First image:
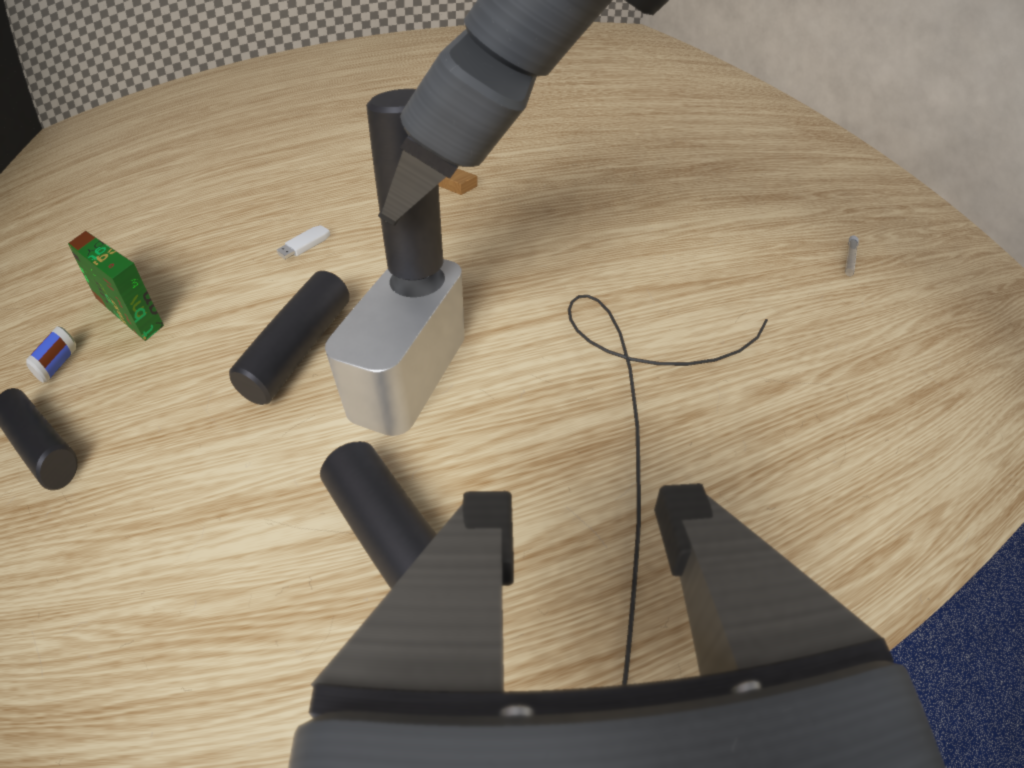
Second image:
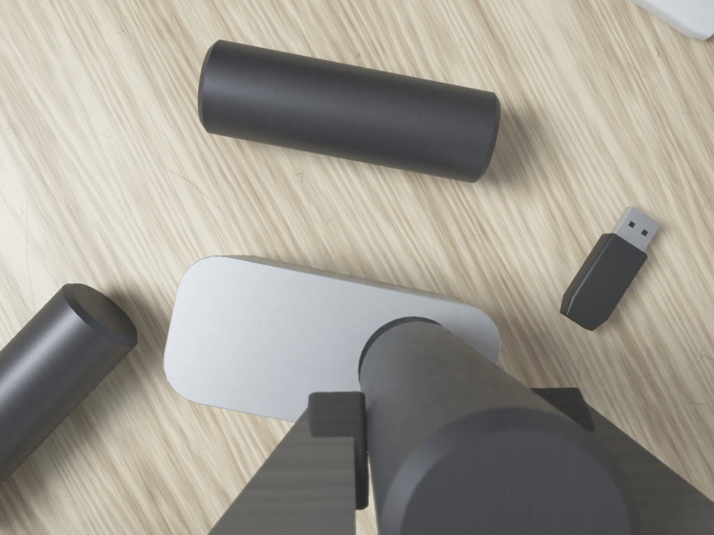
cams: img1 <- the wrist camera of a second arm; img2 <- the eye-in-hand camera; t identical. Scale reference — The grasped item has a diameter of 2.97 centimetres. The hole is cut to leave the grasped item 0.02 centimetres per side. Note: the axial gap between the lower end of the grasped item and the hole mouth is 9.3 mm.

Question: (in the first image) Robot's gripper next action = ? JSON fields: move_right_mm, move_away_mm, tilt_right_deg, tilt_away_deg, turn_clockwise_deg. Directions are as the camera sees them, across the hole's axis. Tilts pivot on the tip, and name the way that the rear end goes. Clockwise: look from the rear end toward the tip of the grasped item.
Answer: {"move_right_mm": 0.0, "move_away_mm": 0.0, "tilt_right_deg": 0, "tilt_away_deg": 0, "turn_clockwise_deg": 0}
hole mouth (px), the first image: (417, 279)
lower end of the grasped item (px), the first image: (415, 265)
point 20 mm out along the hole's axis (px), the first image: (413, 249)
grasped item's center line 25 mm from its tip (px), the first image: (411, 225)
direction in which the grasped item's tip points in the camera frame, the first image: [-0.03, 0.66, 0.75]
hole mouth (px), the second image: (413, 371)
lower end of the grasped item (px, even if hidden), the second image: (417, 378)
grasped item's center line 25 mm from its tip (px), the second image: (430, 400)
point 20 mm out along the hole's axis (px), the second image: (422, 386)
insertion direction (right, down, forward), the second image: [-0.02, -0.02, 1.00]
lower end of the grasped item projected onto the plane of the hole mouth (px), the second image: (413, 371)
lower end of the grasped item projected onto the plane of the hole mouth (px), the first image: (417, 279)
